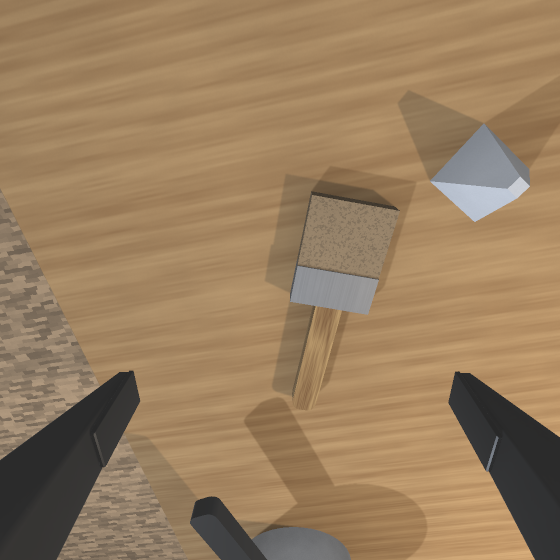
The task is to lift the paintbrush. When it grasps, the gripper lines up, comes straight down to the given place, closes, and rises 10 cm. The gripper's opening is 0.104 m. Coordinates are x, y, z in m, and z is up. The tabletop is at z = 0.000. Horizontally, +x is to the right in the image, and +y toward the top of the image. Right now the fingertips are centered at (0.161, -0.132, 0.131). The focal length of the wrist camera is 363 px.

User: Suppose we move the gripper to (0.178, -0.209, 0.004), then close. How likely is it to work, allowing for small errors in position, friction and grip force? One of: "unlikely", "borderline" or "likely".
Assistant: likely
